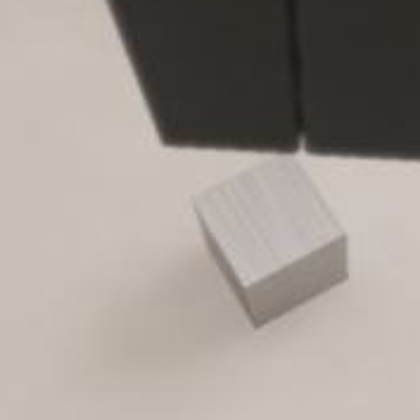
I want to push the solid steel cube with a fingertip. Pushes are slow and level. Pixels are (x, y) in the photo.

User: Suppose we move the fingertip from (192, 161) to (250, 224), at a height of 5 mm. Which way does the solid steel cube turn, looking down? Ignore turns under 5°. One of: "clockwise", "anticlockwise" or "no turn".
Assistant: no turn
